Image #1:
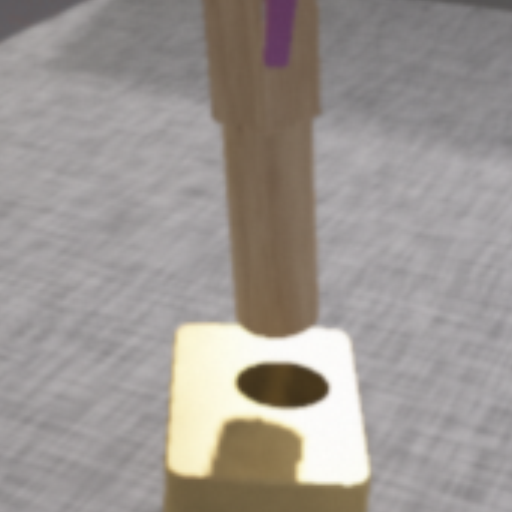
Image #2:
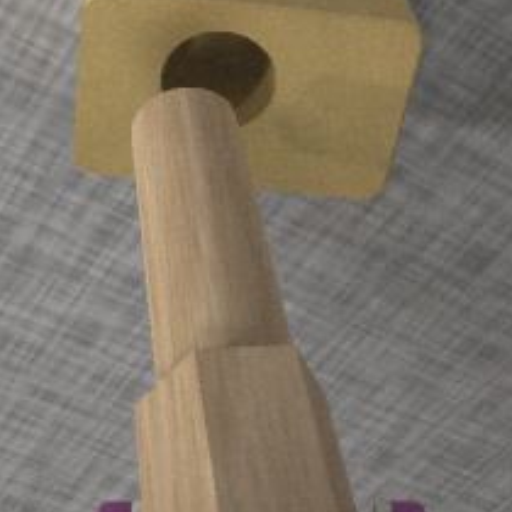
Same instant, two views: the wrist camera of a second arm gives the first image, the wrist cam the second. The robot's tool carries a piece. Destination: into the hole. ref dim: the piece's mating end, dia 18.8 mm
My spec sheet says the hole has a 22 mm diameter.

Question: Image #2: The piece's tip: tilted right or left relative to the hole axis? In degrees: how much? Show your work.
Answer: Tip at (184, 129)
50 mm back along its center line: (227, 373)
If it were straight, that would be at (175, 348)
The difference has a component of 52.3 px right
At about 7.68 px/mm, that's 52.3 / 7.68 = 6.8 mm
Its back end leans asin(6.8 / 50) = 8° that way, so its tip points left
Answer: left, 8 degrees
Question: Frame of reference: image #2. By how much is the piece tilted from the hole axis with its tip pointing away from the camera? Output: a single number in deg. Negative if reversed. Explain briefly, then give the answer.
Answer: Tip at (184, 129)
50 mm back along its center line: (227, 373)
If it were straight, that would be at (175, 348)
The difference has a component of 30.6 px farther from the camera
At about 5.42 px/mm, that's 30.6 / 5.42 = 5.6 mm
Its back end leans asin(5.6 / 50) = 6° that way, so its tip points closer to the camera
Answer: -6
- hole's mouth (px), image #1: (282, 384)
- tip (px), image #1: (277, 314)
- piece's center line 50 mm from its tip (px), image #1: (266, 119)
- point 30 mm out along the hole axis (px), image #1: (289, 264)
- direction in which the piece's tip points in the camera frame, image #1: [0.11, 0.84, 0.53]
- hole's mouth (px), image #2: (218, 82)
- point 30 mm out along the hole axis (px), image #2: (220, 178)
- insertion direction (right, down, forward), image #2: [-0.03, -0.49, 0.87]
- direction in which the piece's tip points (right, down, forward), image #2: [-0.16, -0.58, 0.80]
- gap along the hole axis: 14.5 mm
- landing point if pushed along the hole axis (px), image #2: (186, 86)
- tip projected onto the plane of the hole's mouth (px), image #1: (273, 370)
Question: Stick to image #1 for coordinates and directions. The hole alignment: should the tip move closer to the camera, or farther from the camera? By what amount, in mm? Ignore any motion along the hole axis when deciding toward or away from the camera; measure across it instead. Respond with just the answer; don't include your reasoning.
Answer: closer, 5.9 mm
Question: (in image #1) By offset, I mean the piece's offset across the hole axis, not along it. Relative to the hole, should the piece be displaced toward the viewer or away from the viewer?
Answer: Toward the viewer
